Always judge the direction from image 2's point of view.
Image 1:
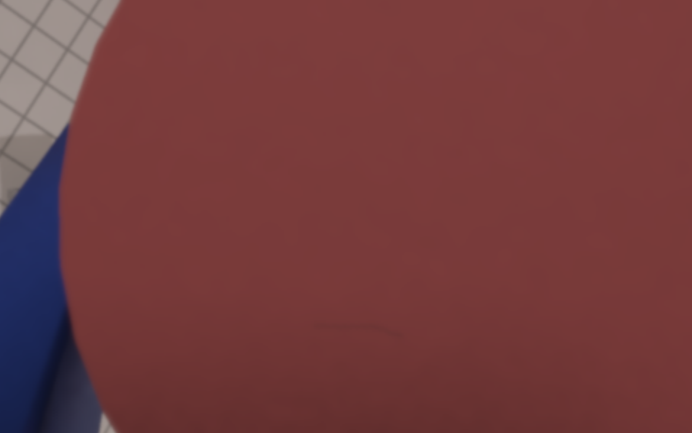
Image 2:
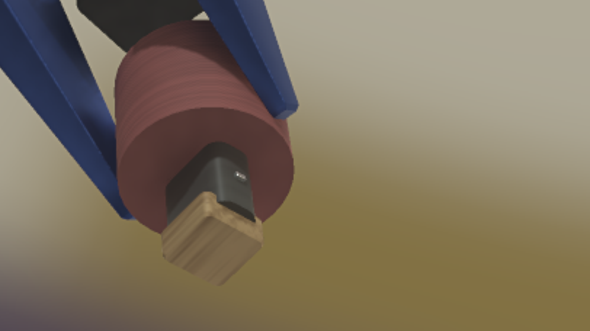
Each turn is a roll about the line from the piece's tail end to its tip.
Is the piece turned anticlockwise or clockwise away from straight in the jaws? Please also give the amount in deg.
anticlockwise, 11.1 deg
